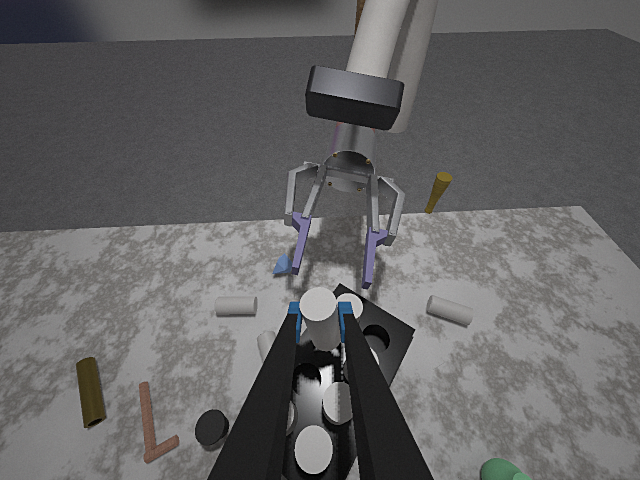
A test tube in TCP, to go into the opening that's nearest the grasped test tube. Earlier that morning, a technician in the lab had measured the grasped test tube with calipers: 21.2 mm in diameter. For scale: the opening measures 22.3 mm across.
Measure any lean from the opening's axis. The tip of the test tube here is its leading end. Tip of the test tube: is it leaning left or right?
Right.
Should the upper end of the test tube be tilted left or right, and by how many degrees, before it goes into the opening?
Right, 7 degrees
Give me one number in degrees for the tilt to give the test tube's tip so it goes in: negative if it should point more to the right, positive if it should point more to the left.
+7°
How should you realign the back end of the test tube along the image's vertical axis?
Tilt it down
